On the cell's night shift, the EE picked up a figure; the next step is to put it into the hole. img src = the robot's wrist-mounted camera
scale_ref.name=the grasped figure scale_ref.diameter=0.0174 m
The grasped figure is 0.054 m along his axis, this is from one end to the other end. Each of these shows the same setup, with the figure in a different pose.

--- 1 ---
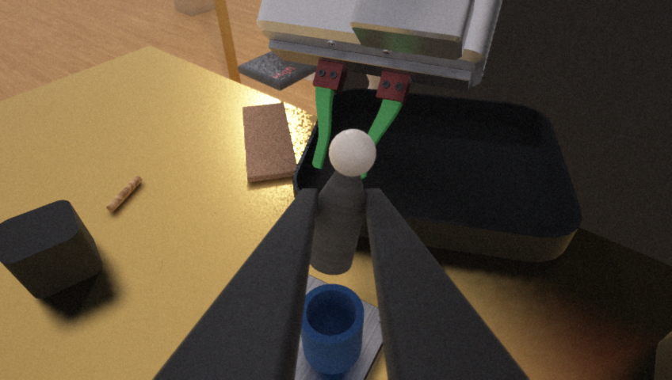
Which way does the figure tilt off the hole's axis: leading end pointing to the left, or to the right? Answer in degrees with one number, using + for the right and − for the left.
-11
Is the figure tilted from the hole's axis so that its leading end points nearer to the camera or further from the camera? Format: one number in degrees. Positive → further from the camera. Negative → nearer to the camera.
-12
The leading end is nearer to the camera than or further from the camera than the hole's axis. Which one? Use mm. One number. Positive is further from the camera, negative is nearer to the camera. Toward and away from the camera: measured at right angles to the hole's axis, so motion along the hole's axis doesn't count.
9
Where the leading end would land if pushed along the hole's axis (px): [330, 293]

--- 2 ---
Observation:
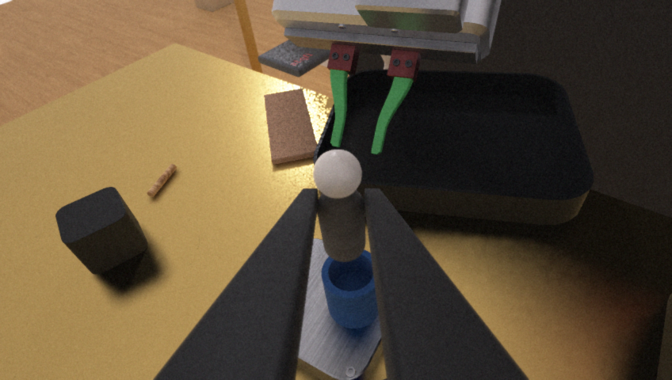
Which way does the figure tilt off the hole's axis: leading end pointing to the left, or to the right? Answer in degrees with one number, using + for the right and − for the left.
-1
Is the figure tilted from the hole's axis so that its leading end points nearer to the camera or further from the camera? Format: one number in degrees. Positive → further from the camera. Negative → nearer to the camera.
10
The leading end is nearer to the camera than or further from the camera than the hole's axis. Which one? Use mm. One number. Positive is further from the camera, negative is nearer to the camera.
-2
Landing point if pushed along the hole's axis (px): [348, 274]
